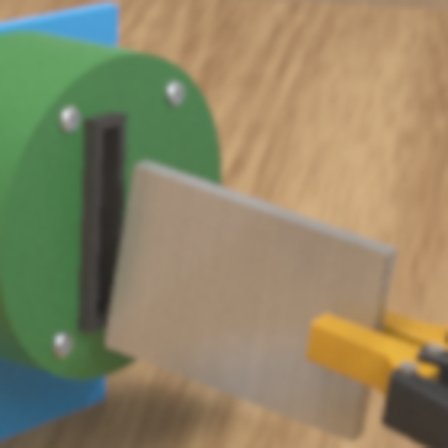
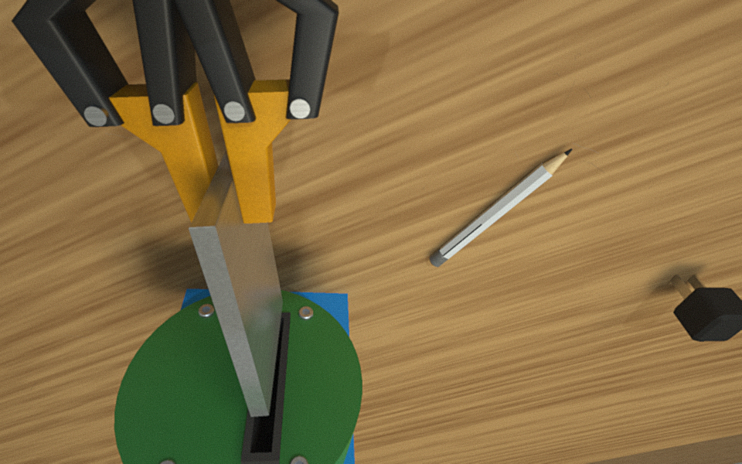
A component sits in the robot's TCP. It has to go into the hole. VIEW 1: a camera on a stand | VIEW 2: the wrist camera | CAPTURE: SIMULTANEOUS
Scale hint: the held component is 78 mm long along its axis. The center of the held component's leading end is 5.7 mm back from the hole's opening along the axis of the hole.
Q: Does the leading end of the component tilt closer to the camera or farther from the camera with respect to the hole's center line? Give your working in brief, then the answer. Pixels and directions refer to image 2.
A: Leading end at (269,351)
50 mm back along its center line: (244,251)
If it were straight, that would be at (265,268)
The difference has a component of 20.3 px farther from the camera
At about 2.42 px/mm, that's 20.3 / 2.42 = 8.4 mm
Its tail end leans asin(8.4 / 50) = 10° that way, so its leading end points closer to the camera
Answer: closer

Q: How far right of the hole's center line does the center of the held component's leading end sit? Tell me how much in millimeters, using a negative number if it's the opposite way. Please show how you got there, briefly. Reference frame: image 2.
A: Leading end at (269,351), hole at (269,376)
Gap along the axis ≈ 5.7 mm
Pushed straight in, it lands at (269,359)
Its miss has a component of 1.2 px right
Scale that way ≈ 2.65 px/mm
Offset = 1.2 / 2.65 = 0.5 mm
Answer: 0.5

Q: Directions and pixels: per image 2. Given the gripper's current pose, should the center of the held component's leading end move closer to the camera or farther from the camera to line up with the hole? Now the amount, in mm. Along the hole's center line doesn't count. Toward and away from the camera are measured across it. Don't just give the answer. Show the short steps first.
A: Image 2: leading end at (269,351), hole at (269,376)
Image 1: leading end at (124,253), hole at (108,223)
Let g be the gap along the axis, d the offset away from image 2's camera, and s the offset to the right in image 2
s ≈ 0.5 mm
In image 2 it looks 9.1 mm out along the axis: 0.44 g + 0.9 d = 9.1
In image 1 it looks 6.4 mm out along the axis: 0.77 g + 0.31 d - 0.55 s = 6.4
Solving: g = 5.7 mm, d = 7.3 mm
Answer: 7.3 mm closer

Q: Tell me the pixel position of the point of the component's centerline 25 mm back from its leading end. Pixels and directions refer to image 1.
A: (202,282)

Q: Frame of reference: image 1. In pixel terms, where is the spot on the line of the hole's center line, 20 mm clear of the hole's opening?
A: (164,237)

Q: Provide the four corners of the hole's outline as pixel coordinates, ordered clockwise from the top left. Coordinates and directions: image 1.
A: (102,129), (120,124), (114,316), (96,322)

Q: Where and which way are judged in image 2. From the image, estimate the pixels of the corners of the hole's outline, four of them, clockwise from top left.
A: (266,316), (284,317), (271,452), (249,453)

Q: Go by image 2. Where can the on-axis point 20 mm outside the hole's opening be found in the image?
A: (267,350)

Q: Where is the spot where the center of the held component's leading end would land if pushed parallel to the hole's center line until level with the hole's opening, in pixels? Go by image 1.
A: (108,249)

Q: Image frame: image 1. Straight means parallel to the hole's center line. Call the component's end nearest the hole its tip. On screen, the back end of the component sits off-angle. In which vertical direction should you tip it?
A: Up

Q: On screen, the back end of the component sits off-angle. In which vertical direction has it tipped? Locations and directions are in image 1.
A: Down
